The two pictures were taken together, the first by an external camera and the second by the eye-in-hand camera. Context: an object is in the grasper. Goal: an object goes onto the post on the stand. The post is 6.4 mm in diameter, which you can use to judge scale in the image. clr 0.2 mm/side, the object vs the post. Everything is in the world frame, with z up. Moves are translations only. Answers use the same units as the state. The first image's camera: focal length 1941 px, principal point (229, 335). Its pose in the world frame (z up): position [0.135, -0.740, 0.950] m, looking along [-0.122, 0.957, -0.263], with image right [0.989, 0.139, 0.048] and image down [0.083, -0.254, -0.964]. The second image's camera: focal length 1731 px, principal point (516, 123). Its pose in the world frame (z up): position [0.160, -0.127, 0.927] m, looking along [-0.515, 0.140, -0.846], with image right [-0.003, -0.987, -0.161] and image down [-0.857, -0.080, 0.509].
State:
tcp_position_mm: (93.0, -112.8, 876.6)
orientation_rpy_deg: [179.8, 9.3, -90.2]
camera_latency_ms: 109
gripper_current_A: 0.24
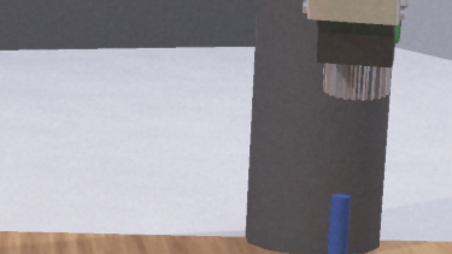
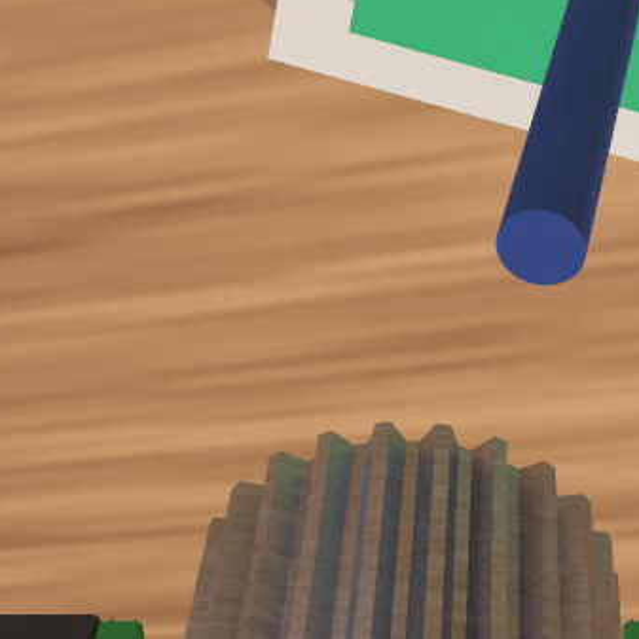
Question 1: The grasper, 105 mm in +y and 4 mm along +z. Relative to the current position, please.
(0.0, 105.0, 4.0)
